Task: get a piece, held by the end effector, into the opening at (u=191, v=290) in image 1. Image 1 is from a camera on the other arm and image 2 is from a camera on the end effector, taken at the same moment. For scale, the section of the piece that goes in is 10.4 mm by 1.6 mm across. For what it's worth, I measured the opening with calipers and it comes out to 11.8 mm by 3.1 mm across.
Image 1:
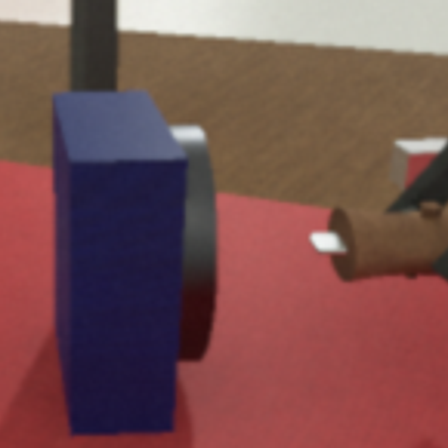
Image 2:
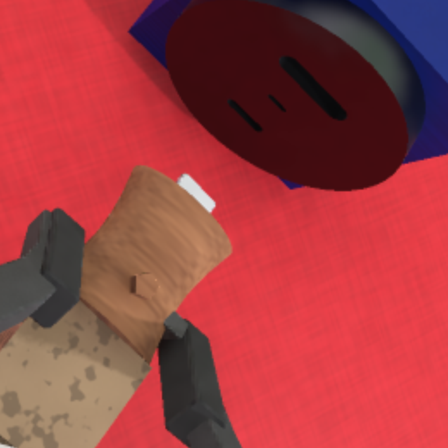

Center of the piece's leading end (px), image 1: (314, 244)
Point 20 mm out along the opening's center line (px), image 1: (267, 288)
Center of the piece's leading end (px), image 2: (199, 189)
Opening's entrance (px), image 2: (245, 115)
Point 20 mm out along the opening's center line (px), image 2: (203, 176)
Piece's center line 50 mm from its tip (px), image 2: (57, 373)
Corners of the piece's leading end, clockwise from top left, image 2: (182, 174), (186, 173), (216, 203), (212, 204)
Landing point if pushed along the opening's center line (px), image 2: (267, 91)
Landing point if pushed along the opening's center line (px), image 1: (196, 248)
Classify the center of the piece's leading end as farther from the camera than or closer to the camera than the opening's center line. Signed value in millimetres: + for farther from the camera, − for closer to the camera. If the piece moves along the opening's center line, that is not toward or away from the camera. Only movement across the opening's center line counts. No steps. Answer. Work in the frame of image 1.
-9
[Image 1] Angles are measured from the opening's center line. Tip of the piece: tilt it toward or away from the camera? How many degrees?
Toward, 2.6°
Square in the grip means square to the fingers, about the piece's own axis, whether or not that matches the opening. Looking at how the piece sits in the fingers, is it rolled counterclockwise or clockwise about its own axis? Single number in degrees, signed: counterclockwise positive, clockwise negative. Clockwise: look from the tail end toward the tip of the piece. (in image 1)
0.7
